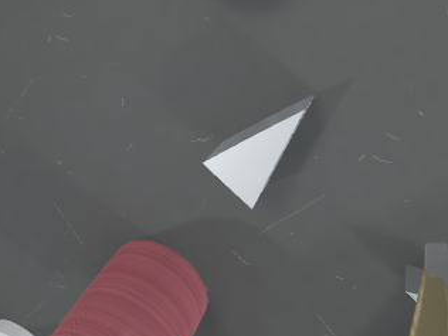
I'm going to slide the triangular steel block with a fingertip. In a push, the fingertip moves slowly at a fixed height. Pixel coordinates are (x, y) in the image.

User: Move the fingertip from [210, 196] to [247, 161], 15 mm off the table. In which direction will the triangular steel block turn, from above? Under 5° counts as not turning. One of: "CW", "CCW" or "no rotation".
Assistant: no rotation
